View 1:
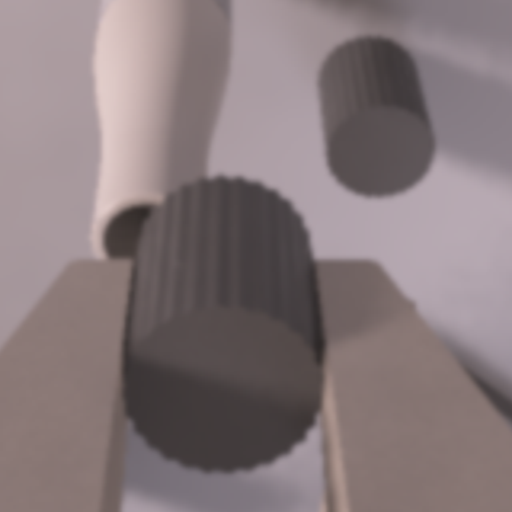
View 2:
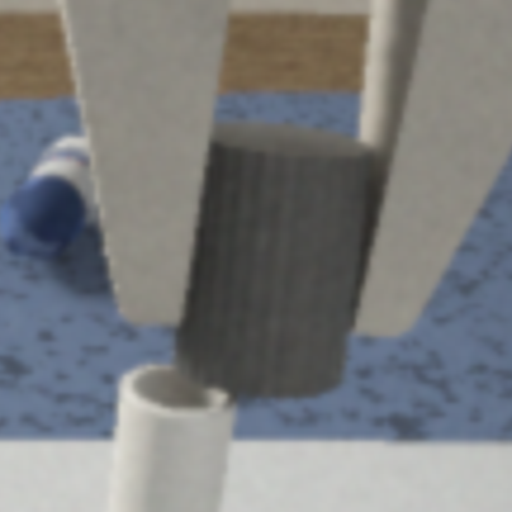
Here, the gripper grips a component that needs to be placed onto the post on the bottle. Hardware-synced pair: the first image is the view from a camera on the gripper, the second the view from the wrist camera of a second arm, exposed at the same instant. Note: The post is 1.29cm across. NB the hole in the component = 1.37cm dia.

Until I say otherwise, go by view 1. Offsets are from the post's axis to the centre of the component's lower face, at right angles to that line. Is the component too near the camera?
Yes

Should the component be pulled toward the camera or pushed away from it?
pushed

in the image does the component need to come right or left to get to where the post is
left

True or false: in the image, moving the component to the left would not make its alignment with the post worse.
True

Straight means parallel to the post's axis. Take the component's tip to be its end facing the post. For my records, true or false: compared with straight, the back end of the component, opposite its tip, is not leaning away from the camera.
True
